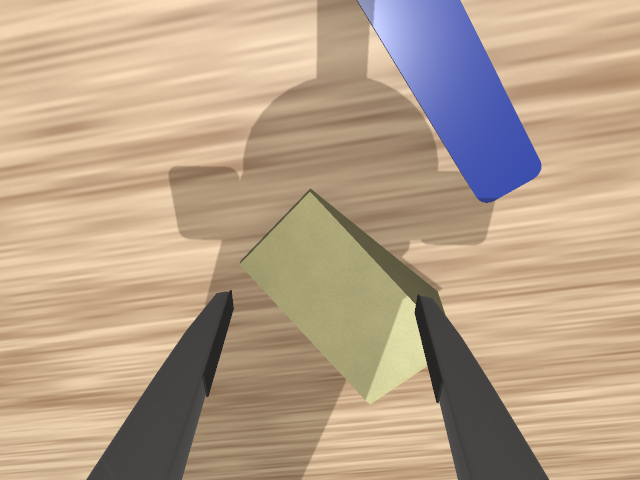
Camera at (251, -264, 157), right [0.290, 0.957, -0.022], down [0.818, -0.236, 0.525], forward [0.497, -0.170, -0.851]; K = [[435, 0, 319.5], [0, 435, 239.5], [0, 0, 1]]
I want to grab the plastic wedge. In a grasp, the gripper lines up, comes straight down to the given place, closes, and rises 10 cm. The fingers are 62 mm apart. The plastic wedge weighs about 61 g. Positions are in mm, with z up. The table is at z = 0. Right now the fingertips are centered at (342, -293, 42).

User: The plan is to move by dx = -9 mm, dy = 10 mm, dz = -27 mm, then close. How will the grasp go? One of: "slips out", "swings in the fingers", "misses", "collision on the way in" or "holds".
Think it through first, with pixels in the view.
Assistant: Open fingertips: (263, 230) and (427, 234)
Their height above the table: 15 mm
Way in: clear.
Between the pads: nothing. They close 3 mm short of it.
Answer: misses

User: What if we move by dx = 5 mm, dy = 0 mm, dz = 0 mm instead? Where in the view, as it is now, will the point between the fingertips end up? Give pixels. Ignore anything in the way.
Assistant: (328, 312)

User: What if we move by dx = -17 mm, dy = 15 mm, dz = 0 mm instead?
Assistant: (355, 249)

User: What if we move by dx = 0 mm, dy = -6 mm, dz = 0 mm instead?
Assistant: (306, 305)

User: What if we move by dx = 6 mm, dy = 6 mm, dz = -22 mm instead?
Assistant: (344, 273)

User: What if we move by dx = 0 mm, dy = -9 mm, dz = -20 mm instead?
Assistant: (302, 271)

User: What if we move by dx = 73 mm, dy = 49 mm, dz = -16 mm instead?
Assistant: (481, 379)

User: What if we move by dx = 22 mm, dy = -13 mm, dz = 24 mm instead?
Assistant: (305, 408)
